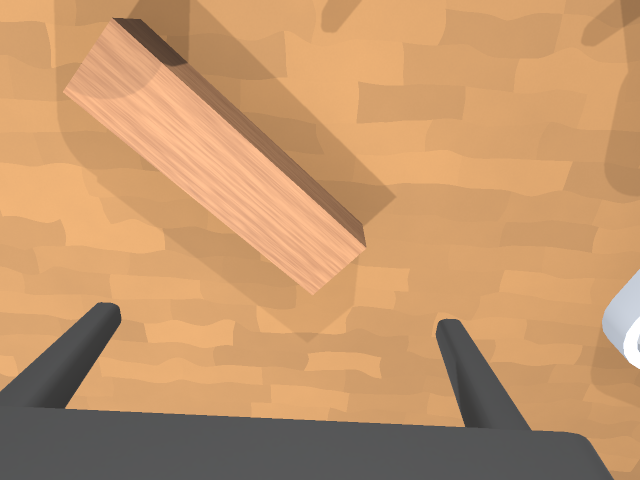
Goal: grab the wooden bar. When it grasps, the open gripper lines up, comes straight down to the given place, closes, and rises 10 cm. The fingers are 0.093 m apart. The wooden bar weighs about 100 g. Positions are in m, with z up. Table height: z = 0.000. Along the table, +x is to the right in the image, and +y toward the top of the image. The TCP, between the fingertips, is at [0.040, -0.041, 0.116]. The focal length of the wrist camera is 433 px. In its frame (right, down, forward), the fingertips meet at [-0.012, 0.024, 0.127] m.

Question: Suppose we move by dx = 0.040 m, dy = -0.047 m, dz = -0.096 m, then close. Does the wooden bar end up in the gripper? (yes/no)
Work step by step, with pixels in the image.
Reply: Open fingertips: [288, 280] and [460, 288]
Their height above the table: 0.020 m
Way in: clear.
The fingers overlap it by 0.010 m from their tips.
They only catch its edge, so the first finger pushes it aside.
Answer: no

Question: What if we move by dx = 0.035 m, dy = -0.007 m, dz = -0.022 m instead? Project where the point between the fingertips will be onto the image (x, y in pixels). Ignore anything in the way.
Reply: [386, 300]

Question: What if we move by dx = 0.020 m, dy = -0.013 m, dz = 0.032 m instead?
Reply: [349, 446]

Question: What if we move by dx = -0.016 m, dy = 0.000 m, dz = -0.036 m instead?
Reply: [246, 259]

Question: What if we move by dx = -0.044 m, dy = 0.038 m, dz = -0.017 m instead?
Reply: [128, 179]
